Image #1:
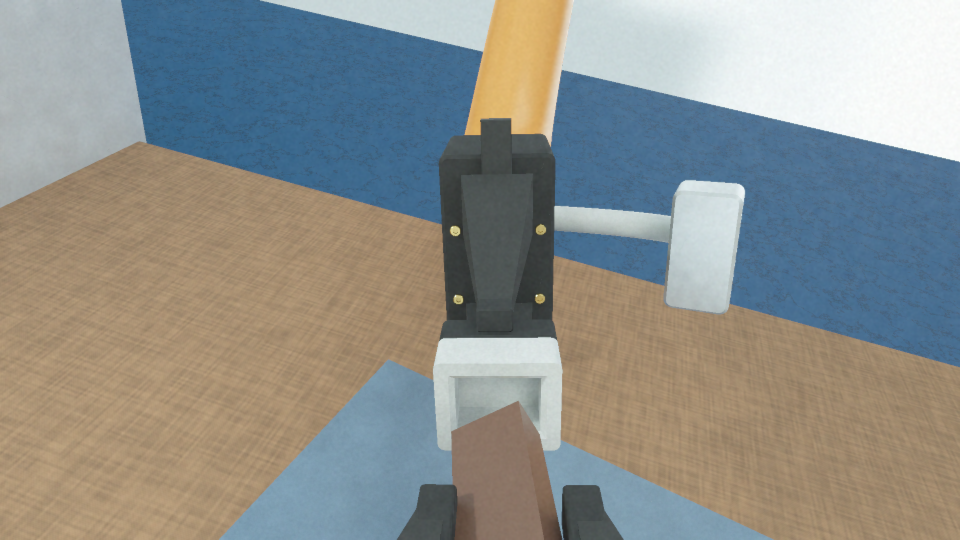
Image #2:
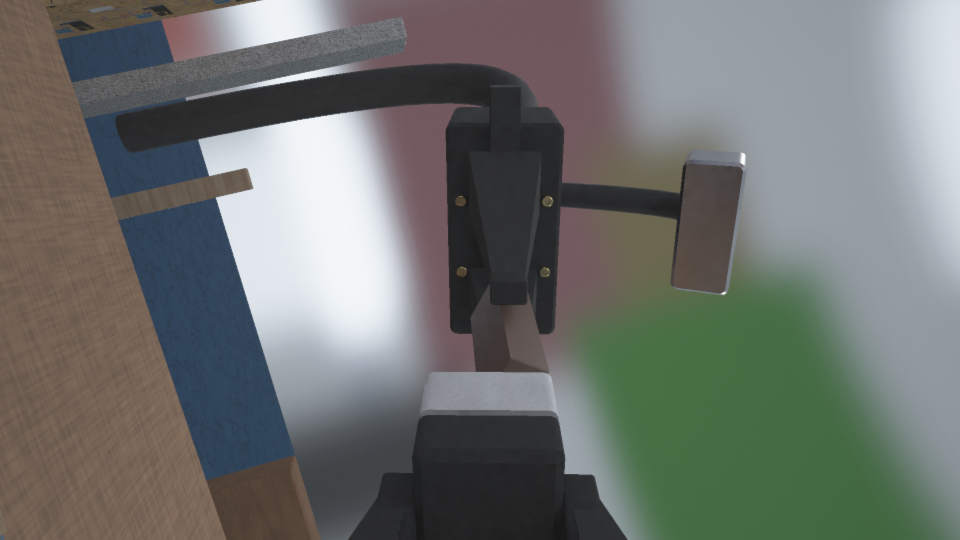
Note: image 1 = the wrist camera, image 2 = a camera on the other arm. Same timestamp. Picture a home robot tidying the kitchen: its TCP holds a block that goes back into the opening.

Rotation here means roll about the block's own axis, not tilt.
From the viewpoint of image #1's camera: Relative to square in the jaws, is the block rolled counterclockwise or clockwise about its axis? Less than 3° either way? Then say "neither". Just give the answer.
Counterclockwise
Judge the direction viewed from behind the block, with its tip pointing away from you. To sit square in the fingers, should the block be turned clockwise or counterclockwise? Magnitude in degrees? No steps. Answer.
26° clockwise
